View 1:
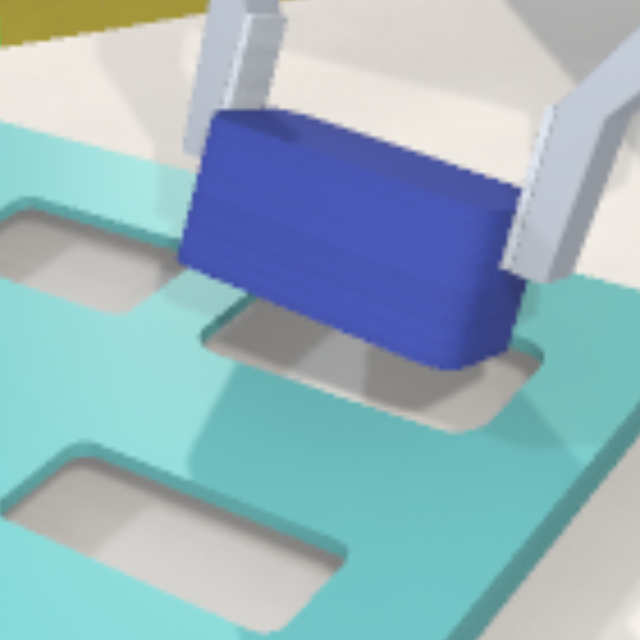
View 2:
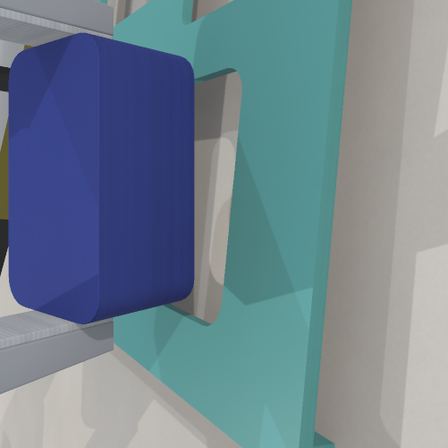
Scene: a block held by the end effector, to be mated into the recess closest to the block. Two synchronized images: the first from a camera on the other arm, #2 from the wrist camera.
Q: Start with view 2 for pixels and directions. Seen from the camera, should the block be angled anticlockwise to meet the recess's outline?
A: No

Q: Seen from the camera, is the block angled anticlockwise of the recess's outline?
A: Yes

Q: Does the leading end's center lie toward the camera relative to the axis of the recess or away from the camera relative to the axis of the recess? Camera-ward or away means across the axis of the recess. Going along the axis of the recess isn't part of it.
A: Away

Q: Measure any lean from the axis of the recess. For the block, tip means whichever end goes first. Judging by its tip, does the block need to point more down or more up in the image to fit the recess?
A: down

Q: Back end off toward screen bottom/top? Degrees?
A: Toward screen bottom, 5°

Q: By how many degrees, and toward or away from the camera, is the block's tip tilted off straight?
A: 21 degrees, away from the camera.

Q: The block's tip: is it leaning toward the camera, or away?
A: away
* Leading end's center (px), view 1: (338, 302)
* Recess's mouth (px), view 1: (367, 345)
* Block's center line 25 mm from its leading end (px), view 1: (374, 172)
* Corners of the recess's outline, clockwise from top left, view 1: (184, 343), (281, 266), (558, 347), (471, 440)
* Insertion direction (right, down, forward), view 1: [0.09, 0.92, 0.39]
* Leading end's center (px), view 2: (144, 178)
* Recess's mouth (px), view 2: (193, 194)
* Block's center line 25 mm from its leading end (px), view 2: (61, 178)
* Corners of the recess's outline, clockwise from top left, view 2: (173, 86), (244, 62), (218, 333), (151, 299)
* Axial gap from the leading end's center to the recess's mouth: 11.1 mm
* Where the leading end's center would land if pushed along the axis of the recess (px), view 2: (183, 183)
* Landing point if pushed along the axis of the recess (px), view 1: (340, 355)

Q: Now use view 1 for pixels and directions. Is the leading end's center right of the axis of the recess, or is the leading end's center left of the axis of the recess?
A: Left

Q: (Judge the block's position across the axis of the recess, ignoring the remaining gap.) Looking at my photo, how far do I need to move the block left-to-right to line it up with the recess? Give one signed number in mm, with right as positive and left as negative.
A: +5.0 mm

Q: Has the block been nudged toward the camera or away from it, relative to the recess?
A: Toward it

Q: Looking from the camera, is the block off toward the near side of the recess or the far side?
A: Near side
